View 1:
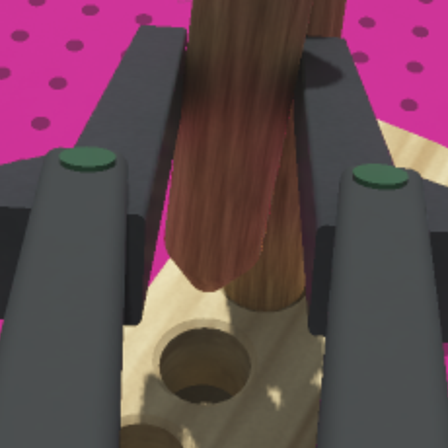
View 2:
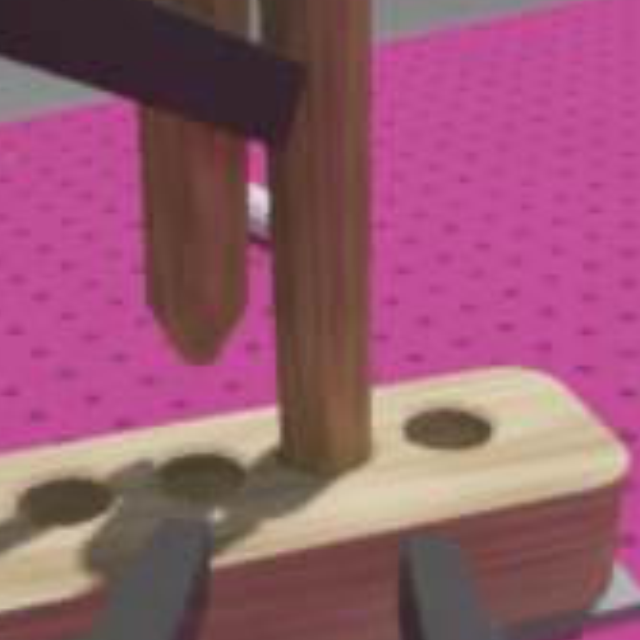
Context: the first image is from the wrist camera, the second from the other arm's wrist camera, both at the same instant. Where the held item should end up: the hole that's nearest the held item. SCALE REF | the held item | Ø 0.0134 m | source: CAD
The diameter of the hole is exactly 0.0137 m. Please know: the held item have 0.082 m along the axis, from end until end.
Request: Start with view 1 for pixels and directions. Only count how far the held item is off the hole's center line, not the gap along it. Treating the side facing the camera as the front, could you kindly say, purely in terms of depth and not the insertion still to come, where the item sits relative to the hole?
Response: Behind it

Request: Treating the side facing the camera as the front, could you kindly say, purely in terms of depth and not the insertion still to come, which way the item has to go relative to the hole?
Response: Toward the front

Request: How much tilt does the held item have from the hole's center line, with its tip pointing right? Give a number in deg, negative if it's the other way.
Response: -3.8

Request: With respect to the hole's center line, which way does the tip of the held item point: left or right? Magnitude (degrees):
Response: left, 3.8°

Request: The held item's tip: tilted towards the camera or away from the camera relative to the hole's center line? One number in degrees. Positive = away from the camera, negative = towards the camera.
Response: -1.4
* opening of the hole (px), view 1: (205, 361)
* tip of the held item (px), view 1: (207, 278)
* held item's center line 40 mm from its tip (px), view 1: (241, 64)
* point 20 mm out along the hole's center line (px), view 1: (210, 278)
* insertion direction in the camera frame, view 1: [-0.08, 0.69, 0.72]
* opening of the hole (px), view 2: (198, 471)
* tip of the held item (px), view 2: (198, 356)
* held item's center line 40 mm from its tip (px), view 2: (192, 47)
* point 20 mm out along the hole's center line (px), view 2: (185, 342)
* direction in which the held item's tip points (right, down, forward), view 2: [-0.06, 0.75, 0.66]
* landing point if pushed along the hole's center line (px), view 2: (208, 464)
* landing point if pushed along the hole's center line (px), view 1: (203, 347)
